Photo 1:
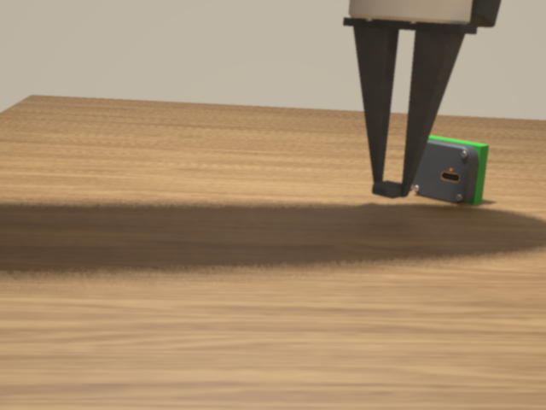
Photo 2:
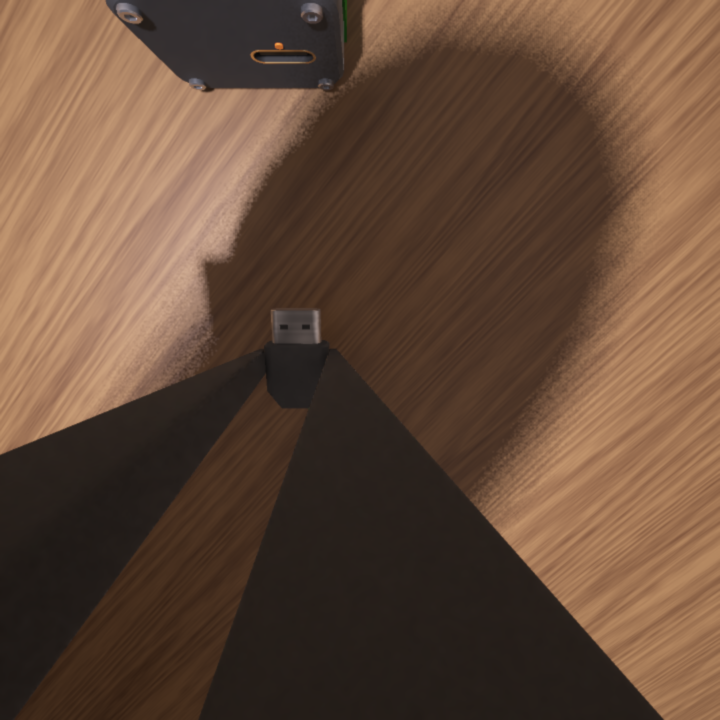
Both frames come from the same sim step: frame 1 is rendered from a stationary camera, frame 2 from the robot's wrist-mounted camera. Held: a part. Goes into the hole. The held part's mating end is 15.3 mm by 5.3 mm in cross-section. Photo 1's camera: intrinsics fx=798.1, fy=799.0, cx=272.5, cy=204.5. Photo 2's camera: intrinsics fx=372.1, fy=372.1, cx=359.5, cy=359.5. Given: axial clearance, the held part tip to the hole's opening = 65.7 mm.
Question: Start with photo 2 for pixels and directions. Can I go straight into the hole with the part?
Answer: Yes. It's lined up and straight, so slide it straight in.
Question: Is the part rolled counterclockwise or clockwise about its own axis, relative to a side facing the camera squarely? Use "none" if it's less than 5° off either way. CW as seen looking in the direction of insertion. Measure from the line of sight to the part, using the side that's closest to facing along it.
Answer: Counterclockwise
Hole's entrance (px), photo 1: (450, 176)
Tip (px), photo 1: (404, 186)
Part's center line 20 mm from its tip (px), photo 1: (388, 189)
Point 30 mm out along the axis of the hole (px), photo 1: (430, 181)
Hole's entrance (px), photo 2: (283, 56)
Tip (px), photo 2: (295, 309)
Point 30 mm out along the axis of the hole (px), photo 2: (289, 182)
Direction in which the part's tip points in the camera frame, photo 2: [0.00, -0.96, -0.27]
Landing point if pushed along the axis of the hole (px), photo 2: (283, 56)
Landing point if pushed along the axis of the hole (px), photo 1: (450, 176)
